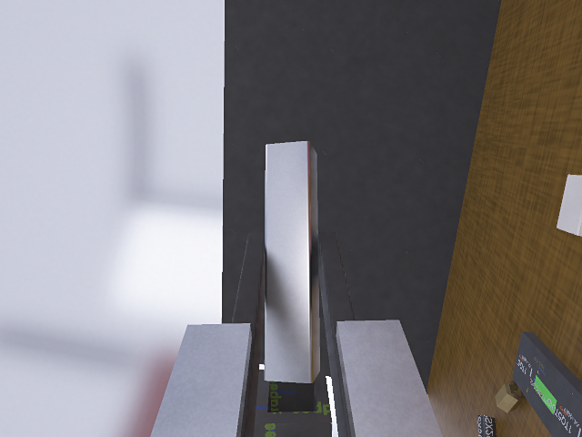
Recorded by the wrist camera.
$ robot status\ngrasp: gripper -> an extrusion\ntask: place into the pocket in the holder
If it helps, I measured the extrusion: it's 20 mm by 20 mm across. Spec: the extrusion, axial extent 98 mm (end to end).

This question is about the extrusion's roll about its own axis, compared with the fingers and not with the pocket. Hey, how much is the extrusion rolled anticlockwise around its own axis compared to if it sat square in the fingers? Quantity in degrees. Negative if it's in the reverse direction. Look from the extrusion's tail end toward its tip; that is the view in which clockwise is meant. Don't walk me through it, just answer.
-13
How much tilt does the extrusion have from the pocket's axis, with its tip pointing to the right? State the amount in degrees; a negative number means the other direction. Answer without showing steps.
-1
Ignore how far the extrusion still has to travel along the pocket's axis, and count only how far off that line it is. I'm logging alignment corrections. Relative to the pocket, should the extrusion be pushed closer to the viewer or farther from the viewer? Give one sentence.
It should be pushed farther from the viewer.
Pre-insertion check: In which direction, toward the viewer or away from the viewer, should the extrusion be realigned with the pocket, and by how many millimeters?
Away from the viewer, 2 mm
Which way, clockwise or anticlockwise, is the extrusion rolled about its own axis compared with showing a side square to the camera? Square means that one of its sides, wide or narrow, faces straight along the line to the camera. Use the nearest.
clockwise
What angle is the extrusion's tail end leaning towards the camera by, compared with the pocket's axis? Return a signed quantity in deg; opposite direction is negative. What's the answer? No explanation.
-25
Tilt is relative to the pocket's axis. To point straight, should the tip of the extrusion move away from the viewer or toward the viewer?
away
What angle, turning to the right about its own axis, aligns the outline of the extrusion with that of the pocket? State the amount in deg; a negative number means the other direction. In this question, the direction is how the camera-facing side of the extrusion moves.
14
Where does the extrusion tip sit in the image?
[293, 374]
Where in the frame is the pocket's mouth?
[292, 393]
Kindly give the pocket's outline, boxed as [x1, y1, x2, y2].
[267, 376, 317, 412]
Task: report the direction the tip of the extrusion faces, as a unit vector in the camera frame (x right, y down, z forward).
[0.01, 0.99, -0.14]
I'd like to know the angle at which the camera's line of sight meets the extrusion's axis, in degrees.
75 deg
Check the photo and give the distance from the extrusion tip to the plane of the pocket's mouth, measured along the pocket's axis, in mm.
11 mm
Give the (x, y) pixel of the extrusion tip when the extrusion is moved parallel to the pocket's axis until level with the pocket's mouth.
[293, 397]
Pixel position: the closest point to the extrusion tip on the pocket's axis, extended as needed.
[291, 371]
